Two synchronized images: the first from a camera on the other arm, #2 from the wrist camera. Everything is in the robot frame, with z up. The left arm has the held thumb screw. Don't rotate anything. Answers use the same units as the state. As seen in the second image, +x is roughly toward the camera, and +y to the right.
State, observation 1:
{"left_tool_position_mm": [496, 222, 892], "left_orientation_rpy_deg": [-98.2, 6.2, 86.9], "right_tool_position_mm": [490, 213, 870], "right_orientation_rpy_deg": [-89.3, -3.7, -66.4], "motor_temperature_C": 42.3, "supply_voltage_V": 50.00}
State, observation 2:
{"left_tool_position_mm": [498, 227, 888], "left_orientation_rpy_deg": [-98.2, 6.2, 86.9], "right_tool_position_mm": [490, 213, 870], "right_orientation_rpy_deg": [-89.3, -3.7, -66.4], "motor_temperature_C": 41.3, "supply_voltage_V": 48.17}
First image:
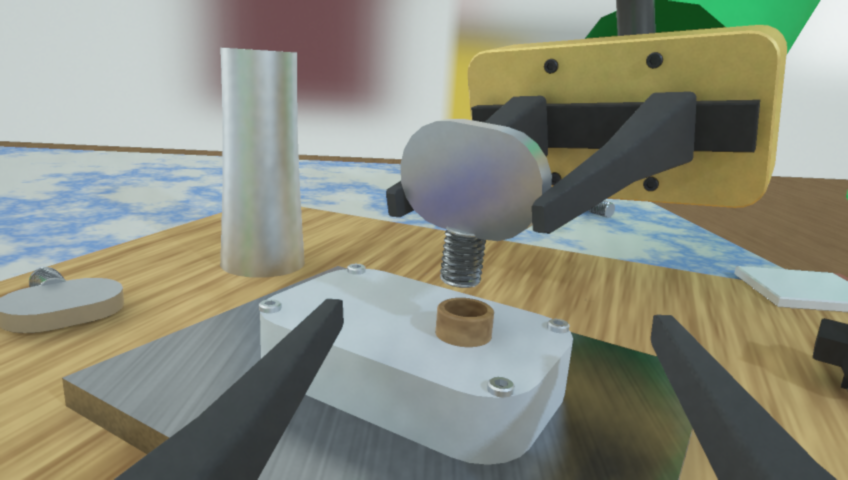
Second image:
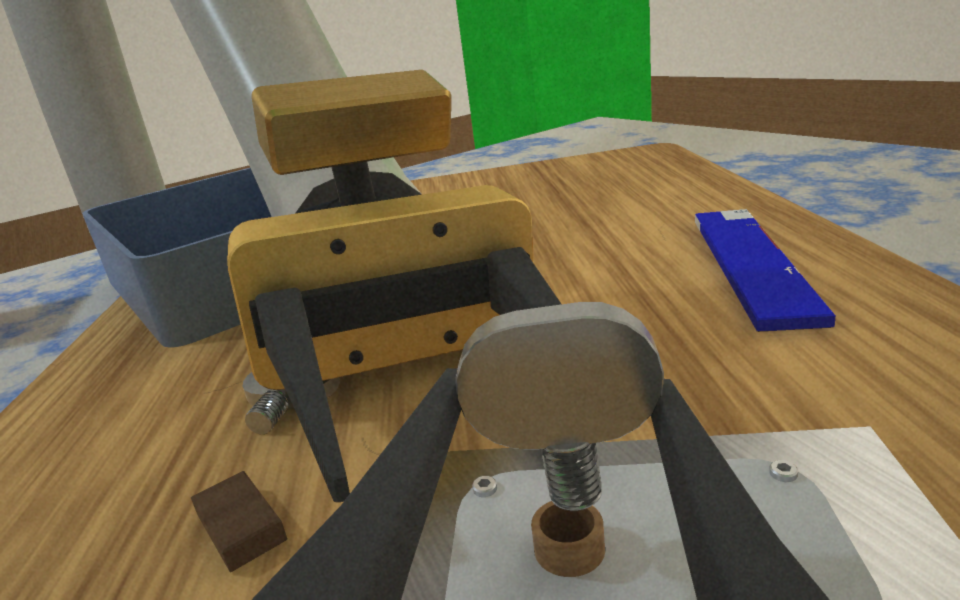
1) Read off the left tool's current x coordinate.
498
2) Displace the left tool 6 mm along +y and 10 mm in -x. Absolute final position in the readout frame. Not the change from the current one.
[488, 233, 888]
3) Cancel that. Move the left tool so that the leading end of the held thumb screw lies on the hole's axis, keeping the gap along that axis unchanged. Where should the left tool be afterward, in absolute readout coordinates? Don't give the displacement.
[498, 225, 888]
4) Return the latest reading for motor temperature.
41.3 C
